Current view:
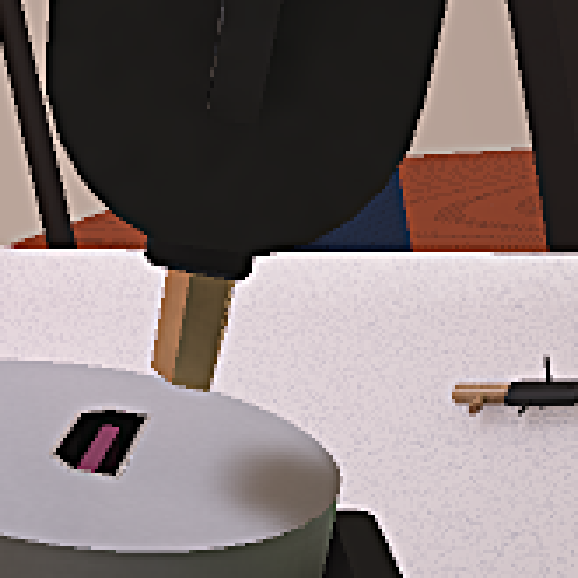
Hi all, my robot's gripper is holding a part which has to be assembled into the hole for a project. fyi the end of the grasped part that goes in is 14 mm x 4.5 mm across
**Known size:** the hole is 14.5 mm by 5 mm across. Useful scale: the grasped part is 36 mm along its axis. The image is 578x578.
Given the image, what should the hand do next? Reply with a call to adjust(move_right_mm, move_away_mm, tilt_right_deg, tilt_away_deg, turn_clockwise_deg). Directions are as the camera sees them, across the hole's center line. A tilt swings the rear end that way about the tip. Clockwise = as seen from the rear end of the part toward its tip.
adjust(-5.8, 0.3, -1, 7, 1)
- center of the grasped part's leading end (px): x=189, y=352
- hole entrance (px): x=99, y=438
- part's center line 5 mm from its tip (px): x=200, y=289
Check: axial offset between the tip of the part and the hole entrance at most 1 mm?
no
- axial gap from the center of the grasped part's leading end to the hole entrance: 7.9 mm
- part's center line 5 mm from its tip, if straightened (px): x=198, y=287
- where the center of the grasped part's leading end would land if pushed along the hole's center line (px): x=174, y=450
